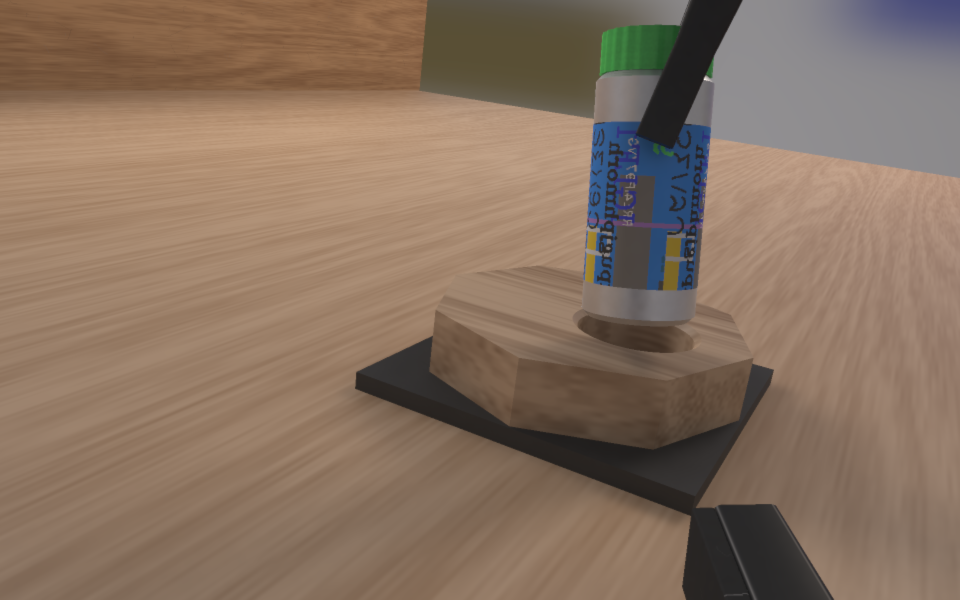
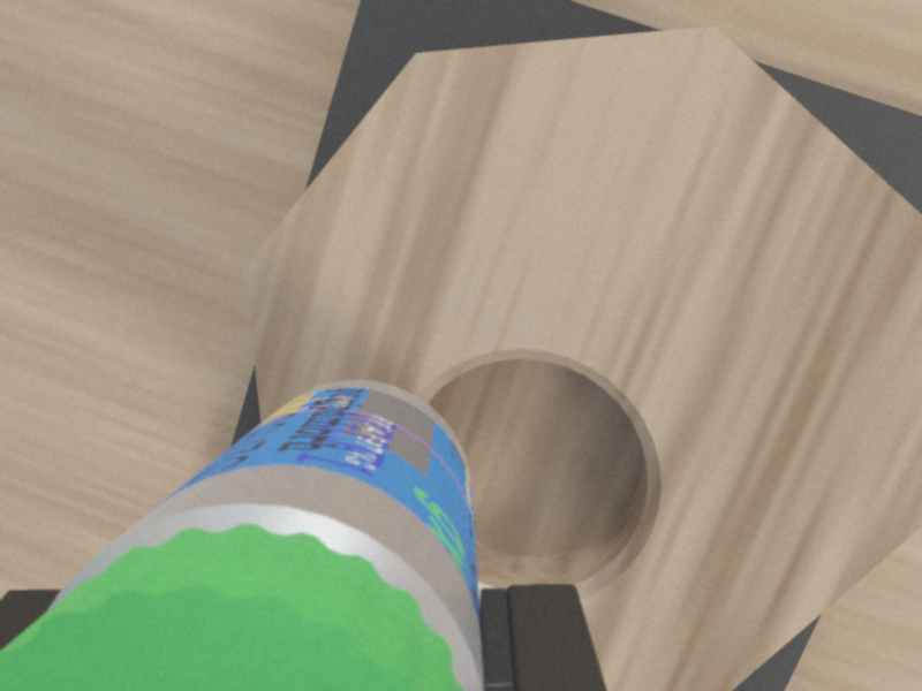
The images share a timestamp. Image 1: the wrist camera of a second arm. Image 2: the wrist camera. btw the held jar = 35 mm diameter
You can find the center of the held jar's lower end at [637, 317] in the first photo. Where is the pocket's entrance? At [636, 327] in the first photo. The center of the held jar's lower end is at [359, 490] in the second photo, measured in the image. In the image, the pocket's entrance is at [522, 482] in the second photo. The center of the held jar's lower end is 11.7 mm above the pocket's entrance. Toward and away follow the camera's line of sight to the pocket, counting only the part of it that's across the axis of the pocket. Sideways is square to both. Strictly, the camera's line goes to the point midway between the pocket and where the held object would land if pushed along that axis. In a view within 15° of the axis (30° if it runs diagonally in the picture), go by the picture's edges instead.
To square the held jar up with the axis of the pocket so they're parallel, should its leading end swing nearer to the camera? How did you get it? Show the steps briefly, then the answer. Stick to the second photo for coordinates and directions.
Leading end at [359, 490]
50 mm back along its center line: [302, 618]
If it were straight, that would be at [226, 661]
The difference has a component of 68.4 px nearer to the camera
At about 8.85 px/mm, that's 68.4 / 8.85 = 7.7 mm
Its back end leans asin(7.7 / 50) = 9° that way, so its leading end points further from the camera
So: yes
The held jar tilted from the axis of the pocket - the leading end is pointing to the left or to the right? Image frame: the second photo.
left
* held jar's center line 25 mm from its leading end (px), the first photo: [643, 237]
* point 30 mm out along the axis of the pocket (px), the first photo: [651, 244]
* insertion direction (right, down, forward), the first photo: [-0.11, 0.95, 0.30]
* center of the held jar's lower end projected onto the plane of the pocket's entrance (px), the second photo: [377, 466]
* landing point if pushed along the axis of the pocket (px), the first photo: [630, 351]
